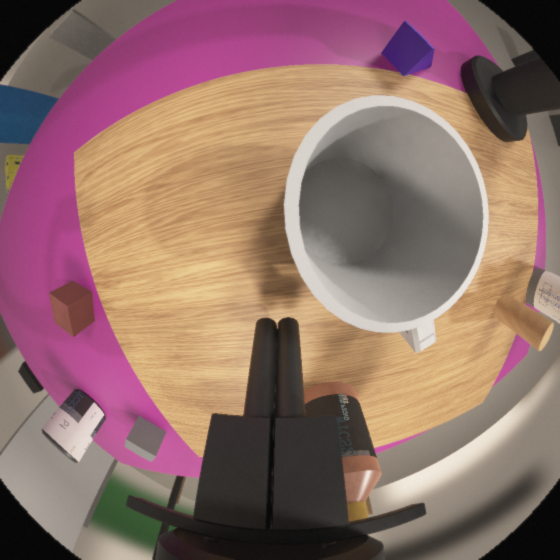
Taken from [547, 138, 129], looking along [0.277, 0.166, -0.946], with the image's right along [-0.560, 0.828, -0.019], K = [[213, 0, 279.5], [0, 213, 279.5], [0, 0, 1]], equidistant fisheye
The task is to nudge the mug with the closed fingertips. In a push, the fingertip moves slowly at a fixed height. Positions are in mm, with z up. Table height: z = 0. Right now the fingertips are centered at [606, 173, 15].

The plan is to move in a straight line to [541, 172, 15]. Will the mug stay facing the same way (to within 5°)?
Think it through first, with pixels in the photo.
The push goes from [277, 326] to [342, 237].
In the photo, it goes mostly up.
The center of mass is at [367, 223]. Projected to the push's height, it's at [355, 221].
The push's line passes through the center of mass.
Pushing up, through the center of mass, slides it with almost no turn.
Answer: Yes

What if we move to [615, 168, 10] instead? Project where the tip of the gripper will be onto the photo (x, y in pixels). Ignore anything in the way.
[263, 327]

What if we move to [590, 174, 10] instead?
[293, 303]

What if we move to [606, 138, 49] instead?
[211, 325]
